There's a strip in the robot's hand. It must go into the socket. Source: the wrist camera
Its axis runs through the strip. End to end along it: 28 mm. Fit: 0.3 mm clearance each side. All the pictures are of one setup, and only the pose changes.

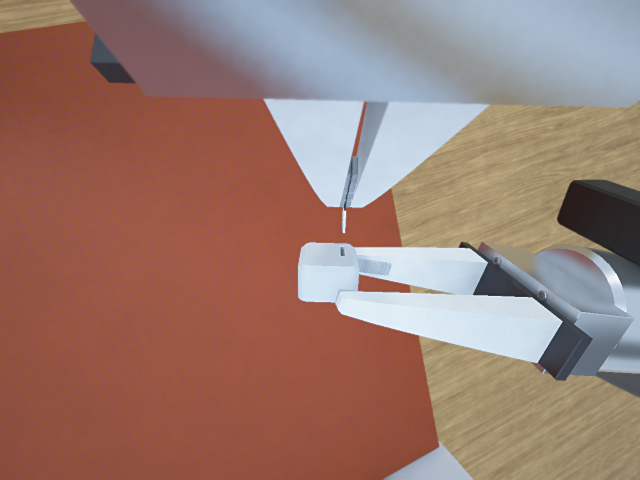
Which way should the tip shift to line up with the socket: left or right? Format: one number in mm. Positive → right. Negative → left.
0.0

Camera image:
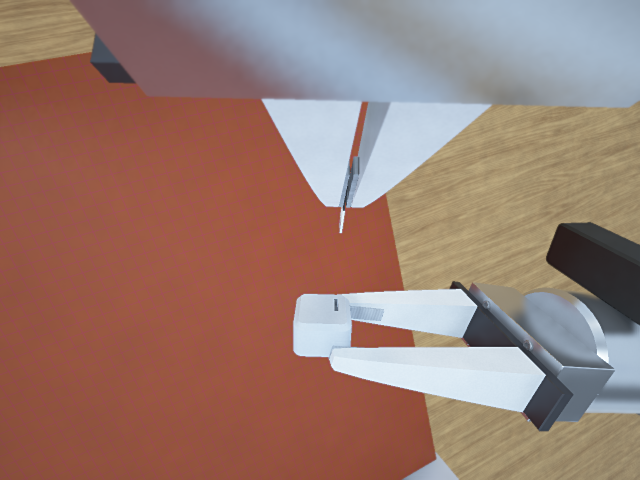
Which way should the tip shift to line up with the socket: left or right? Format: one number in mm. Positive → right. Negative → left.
-0.3

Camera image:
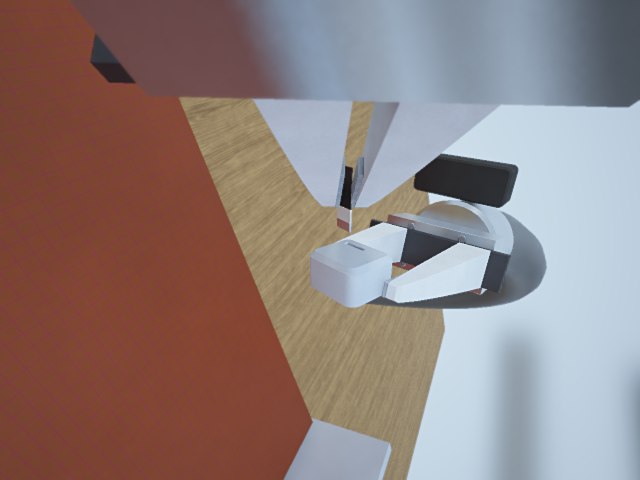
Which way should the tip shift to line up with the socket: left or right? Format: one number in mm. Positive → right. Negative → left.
5.1
